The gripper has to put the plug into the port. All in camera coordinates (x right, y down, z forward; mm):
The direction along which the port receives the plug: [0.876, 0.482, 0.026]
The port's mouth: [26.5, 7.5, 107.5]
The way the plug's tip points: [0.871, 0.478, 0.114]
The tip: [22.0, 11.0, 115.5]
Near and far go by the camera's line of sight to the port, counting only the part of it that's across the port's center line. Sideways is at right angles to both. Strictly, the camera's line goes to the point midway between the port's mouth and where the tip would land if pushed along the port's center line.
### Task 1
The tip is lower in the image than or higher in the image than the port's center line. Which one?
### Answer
lower

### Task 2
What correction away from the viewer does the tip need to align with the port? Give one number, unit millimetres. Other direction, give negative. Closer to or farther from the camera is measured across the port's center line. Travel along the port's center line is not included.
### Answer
-8

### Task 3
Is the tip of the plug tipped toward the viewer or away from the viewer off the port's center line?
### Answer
away
